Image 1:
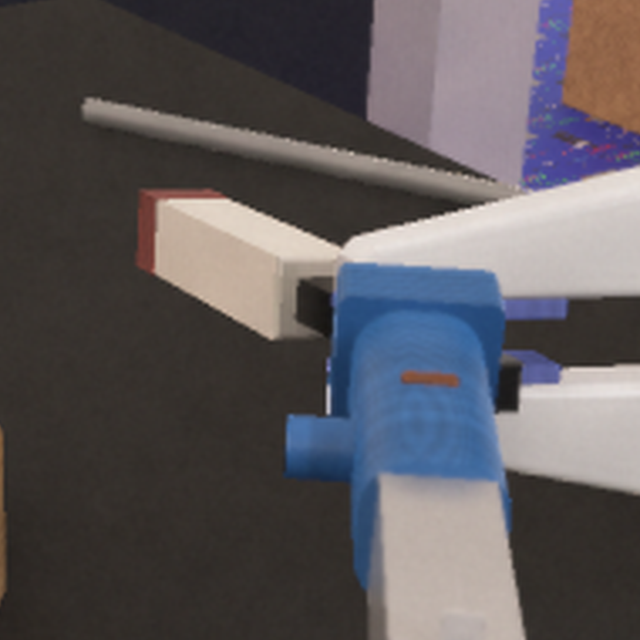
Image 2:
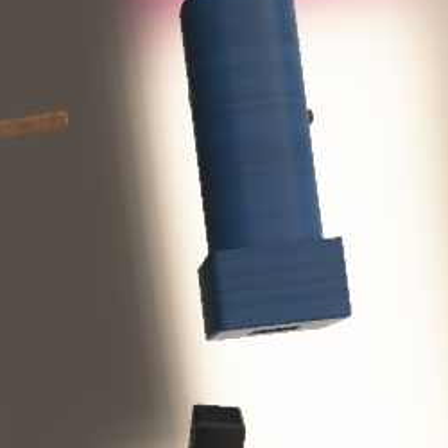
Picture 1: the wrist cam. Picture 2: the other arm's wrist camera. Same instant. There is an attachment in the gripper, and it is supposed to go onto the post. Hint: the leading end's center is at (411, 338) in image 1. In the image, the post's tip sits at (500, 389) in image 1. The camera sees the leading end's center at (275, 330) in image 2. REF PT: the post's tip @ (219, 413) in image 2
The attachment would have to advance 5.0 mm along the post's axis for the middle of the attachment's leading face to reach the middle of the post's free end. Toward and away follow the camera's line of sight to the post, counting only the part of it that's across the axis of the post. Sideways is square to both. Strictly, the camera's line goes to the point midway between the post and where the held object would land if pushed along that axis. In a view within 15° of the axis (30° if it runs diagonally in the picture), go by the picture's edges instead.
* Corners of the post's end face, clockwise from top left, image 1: (479, 365), (525, 362), (520, 413), (475, 416)
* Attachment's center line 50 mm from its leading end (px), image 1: (440, 622)
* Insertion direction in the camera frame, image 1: [-0.34, -0.26, 0.90]
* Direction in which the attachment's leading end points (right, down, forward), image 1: [0.09, -0.42, 0.90]
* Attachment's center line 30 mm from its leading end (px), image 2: (243, 70)
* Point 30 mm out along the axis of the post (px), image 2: (252, 119)
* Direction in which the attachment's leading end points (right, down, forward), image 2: [0.11, 0.99, -0.05]
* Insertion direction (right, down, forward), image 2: [-0.04, 0.92, 0.38]
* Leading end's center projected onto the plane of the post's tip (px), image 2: (269, 370)
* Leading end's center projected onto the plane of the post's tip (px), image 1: (386, 326)
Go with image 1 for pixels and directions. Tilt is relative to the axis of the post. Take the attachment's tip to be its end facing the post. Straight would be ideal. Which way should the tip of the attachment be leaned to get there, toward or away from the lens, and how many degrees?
Toward the lens, 19°
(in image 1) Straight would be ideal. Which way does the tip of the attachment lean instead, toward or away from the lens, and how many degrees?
Away from the lens, 19°
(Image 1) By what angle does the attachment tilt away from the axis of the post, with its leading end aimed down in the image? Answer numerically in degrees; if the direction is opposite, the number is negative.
-20
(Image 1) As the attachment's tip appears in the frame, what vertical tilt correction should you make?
Tip tilted down
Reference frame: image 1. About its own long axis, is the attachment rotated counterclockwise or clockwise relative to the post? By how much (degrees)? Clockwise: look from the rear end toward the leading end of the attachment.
Counterclockwise, 2°
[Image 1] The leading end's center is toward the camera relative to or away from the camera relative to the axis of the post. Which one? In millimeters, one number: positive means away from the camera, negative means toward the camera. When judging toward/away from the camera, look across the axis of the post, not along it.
-15
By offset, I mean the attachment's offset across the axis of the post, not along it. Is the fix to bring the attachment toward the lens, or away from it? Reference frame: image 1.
Away from the lens, 15 mm.
